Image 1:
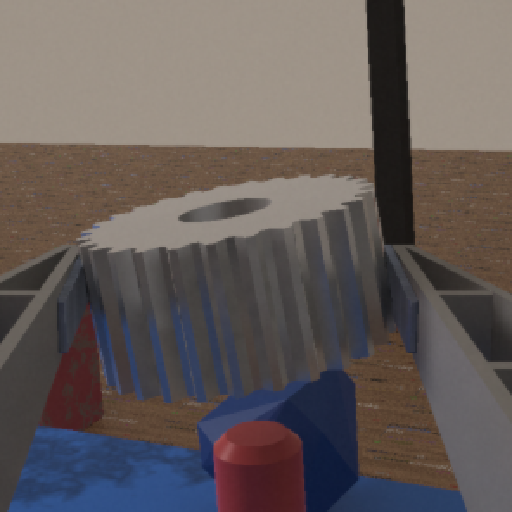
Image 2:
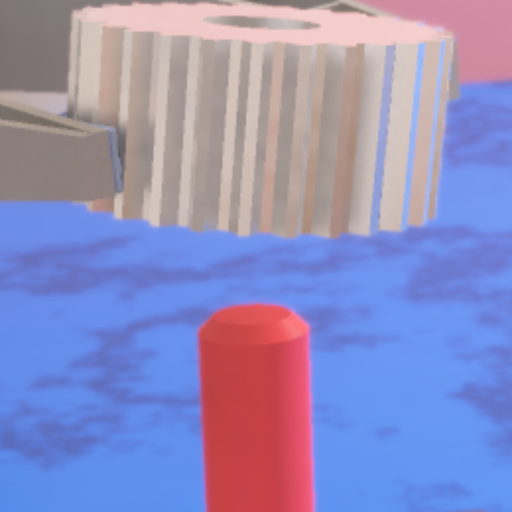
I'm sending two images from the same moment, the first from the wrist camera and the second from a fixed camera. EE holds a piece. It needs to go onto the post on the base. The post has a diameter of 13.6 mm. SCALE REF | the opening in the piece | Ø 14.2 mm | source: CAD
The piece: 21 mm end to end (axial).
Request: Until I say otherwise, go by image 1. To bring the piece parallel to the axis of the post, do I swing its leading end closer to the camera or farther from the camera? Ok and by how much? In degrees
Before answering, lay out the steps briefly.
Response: If it were straight, the piece would be seen about 71° from end-on
It's seen about 73° from end-on
Its top leans 73 - 71 = 2° farther from the camera, so its leading end points closer to the camera
So: 2° farther
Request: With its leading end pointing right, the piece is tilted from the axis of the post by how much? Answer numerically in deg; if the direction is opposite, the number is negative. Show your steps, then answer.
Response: Leading end at [250, 344]
20 mm back along its center line: [226, 216]
If it were straight, that would be at [241, 215]
The difference has a component of 15.2 px left
At about 6.74 px/mm, that's 15.2 / 6.74 = 2.3 mm
Its top leans asin(2.3 / 20) = 7° that way, so its leading end points right
So: 7
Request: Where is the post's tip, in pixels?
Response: [256, 433]
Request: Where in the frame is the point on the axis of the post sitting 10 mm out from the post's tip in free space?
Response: [252, 371]
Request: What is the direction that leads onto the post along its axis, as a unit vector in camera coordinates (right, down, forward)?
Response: [0.07, 0.99, 0.15]
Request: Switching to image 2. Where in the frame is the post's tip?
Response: [252, 314]
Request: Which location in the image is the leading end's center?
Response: [247, 200]
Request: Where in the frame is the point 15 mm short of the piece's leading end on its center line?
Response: [257, 74]
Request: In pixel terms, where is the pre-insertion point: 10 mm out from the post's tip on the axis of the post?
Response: [249, 234]
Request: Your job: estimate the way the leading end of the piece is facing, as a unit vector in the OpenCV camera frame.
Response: [-0.04, 0.95, 0.30]
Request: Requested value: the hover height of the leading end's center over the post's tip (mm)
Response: 14.2
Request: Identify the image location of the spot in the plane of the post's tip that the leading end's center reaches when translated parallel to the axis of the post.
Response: [252, 314]
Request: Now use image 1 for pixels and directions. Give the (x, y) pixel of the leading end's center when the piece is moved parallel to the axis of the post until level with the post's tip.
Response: [256, 433]
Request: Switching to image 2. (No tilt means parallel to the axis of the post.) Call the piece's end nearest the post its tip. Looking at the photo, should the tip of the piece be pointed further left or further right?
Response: It should be pointed further right.
